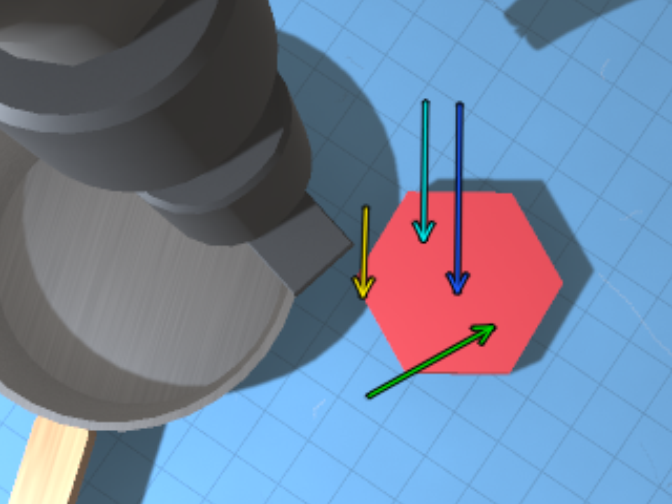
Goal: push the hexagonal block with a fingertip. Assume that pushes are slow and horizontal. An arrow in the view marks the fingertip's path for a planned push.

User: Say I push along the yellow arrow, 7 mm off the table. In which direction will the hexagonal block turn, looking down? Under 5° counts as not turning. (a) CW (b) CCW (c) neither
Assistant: b

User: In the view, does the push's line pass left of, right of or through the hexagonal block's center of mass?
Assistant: Left of it

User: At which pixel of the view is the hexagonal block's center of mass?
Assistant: [458, 283]

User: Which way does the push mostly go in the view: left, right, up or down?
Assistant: down

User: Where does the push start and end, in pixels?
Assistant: From [365, 208] to [362, 295]
